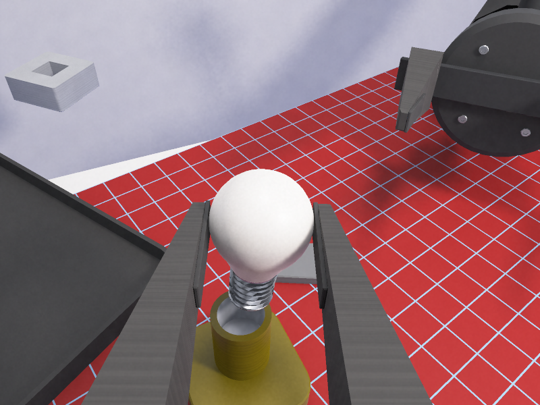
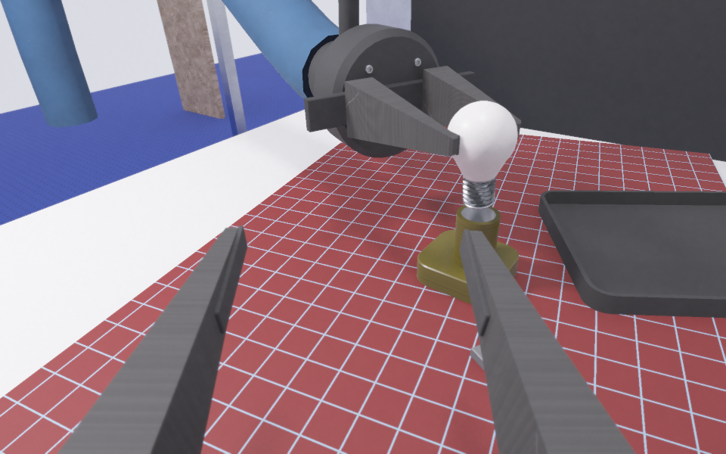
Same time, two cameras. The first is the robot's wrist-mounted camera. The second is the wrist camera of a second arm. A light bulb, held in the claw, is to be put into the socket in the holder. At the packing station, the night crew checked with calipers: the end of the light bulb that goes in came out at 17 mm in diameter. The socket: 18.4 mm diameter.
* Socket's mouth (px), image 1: [241, 313]
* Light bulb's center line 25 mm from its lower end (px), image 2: [480, 159]
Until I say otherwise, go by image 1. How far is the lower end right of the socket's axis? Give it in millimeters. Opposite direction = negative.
3.6
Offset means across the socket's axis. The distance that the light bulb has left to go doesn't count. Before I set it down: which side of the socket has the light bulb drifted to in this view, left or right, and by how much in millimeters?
Right, 3.6 millimeters
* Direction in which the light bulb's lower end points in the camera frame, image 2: [0.11, 0.81, 0.58]
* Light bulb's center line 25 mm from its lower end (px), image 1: [257, 247]
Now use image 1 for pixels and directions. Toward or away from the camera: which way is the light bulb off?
Away from the camera
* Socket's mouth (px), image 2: [478, 213]
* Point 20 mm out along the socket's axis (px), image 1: [240, 281]
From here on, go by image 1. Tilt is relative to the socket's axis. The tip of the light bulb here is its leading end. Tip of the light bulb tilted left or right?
Left
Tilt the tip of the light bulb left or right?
Right
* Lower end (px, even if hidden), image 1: [250, 293]
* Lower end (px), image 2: [478, 201]
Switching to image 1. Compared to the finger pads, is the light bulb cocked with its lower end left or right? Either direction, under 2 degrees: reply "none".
Left
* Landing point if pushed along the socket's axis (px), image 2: [476, 217]
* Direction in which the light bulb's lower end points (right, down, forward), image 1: [-0.12, 0.75, 0.65]
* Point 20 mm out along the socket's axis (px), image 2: [482, 180]
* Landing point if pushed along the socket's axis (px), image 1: [250, 308]
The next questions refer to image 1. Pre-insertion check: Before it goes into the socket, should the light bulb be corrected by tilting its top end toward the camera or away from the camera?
Its top end should be tilted 1.6° toward the camera.
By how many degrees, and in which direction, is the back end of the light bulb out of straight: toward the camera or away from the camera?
1.6°, away from the camera
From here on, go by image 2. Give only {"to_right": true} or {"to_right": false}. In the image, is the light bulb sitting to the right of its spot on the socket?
{"to_right": false}
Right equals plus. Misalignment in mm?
-0.9 mm
